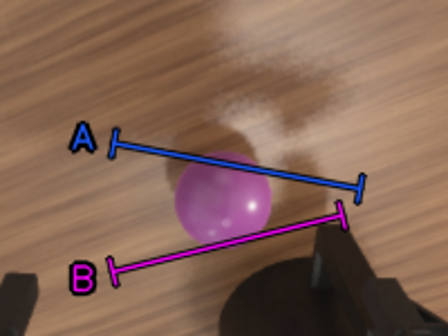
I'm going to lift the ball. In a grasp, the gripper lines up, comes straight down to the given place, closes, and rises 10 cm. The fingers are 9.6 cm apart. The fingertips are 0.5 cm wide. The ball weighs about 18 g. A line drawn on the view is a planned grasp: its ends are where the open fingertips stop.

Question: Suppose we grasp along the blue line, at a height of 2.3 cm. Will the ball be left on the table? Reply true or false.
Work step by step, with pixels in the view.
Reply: Open fingertips: (113, 143) and (359, 188)
Way in: clear.
The fingers overlap it by 0.9 cm from their tips.
They meet a corner or a slope.
That's too steep for friction to hold.
Answer: true
